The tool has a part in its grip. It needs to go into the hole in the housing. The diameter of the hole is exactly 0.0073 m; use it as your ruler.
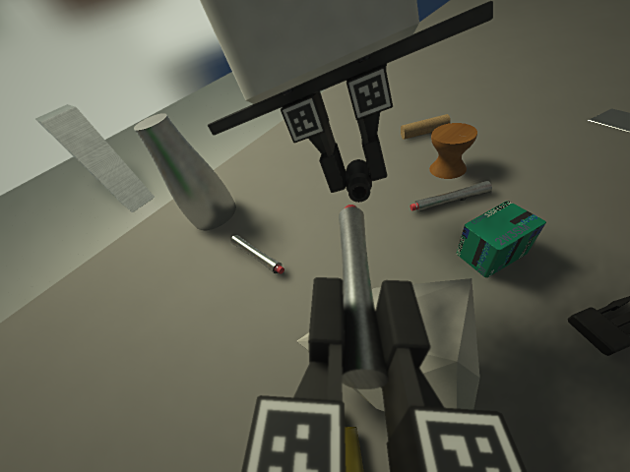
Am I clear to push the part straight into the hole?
Not yet. Swing the part's back end 2° left, pivoting on its tip. Move the part 0.5 cm right and 0.2 cm closer to the camera. Then guide it straight in.
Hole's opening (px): (359, 192)
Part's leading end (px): (350, 210)
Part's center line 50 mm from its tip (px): (357, 292)
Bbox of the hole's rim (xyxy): [352, 186, 366, 198]
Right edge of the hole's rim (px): (366, 192)
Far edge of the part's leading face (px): (351, 215)
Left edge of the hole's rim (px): (352, 193)
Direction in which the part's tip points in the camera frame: [0.06, -0.63, 0.77]
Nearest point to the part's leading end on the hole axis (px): (360, 206)
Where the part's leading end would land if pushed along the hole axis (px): (350, 195)
